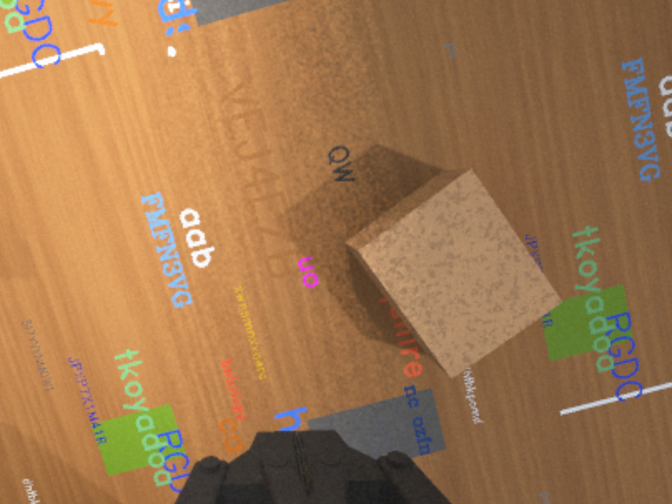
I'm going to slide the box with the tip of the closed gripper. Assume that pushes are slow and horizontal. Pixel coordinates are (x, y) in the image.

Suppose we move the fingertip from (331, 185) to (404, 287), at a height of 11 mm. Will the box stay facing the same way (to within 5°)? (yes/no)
no
